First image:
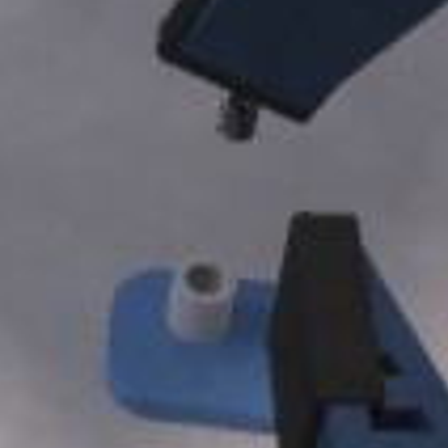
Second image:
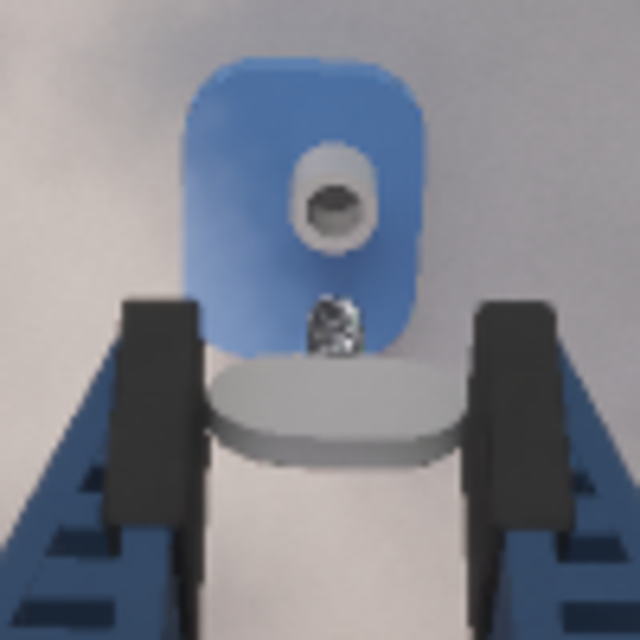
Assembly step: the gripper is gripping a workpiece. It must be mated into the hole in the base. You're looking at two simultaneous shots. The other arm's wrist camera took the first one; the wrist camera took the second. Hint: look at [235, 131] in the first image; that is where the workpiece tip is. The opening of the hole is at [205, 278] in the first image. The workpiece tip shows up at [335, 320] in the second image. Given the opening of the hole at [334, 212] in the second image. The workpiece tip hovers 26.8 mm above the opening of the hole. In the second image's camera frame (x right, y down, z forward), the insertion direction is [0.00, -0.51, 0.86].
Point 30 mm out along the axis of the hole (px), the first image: [239, 111]
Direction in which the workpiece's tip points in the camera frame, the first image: [-0.06, 0.64, 0.76]
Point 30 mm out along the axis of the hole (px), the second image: [335, 335]
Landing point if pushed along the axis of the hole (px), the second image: [334, 212]
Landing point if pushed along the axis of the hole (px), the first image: [205, 278]
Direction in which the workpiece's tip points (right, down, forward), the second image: [0.00, -0.51, 0.86]
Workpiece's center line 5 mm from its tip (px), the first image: [241, 100]

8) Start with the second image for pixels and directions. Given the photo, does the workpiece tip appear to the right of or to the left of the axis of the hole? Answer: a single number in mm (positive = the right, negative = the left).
0.0

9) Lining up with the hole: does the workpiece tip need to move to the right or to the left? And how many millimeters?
0.0 mm
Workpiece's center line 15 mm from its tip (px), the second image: [336, 396]

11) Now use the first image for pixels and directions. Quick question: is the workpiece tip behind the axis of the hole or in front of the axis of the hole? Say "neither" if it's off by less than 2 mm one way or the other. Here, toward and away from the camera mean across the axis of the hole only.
neither

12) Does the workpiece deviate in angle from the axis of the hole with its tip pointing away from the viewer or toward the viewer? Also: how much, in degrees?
Hard to tell from this view: probably between 15 deg toward and 15 deg away. A closer look or another angle would help.
